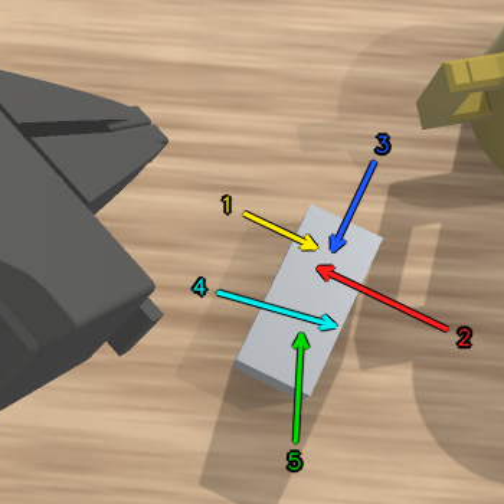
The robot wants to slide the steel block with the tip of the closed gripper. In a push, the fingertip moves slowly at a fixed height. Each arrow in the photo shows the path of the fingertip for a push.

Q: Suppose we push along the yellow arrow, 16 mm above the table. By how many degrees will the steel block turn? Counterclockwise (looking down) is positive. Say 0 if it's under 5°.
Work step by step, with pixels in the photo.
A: The push goes from (245, 213) to (314, 247).
In the photo, it goes mostly right.
The center of mass is at (305, 303).
The push's line passes above the center of mass.
Pushing right, above the center of mass, turns it clockwise.
Answer: -22
